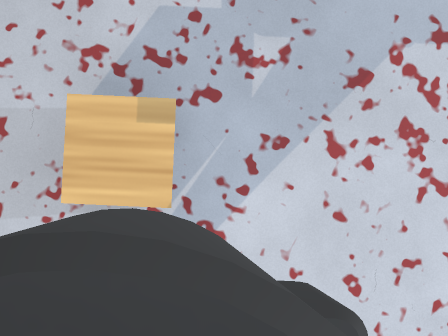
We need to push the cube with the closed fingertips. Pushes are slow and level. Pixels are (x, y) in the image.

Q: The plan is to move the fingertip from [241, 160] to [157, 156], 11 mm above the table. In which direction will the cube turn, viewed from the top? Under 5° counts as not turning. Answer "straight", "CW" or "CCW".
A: straight
